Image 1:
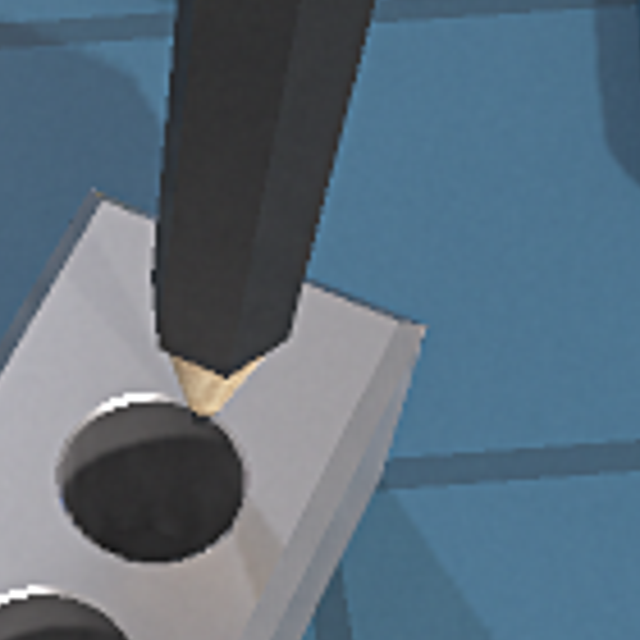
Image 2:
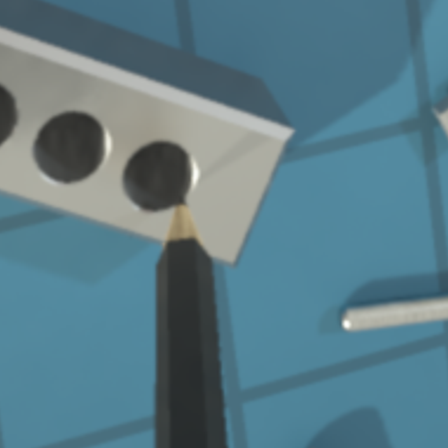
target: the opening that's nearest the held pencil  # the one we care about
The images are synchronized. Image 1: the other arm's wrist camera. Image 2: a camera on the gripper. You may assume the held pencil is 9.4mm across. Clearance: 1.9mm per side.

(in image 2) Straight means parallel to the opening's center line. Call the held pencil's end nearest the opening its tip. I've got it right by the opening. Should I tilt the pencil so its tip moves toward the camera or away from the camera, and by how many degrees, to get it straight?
Tip toward the camera, 4°

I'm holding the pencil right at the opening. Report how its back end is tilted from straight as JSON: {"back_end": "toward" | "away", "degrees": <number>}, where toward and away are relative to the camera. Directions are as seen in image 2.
{"back_end": "toward", "degrees": 4}

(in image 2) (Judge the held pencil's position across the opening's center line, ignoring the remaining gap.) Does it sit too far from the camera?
Yes.

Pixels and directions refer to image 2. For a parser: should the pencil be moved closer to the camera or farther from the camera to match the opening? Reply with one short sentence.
It should be moved closer to the camera.

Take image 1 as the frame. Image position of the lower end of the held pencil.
(200, 420)

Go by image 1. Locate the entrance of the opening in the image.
(153, 477)

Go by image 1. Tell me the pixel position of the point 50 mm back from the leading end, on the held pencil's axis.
(260, 69)

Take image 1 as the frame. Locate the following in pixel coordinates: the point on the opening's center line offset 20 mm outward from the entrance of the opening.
(170, 322)

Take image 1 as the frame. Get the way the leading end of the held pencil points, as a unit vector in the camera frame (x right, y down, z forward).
[0.02, 0.25, 0.97]

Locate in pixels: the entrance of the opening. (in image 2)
(159, 177)

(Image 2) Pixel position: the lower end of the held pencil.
(181, 197)

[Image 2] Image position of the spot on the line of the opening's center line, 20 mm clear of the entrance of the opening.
(181, 239)

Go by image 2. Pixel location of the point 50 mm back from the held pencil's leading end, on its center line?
(189, 388)

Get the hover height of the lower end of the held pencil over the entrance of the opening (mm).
1.9 mm

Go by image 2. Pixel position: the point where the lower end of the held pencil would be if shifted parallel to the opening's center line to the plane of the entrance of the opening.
(179, 192)

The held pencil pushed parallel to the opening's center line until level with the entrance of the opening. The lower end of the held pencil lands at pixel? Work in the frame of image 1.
(198, 434)

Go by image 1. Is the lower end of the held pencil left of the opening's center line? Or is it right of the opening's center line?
right

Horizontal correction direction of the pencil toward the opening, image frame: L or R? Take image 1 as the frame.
L

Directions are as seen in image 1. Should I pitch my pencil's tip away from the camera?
No.
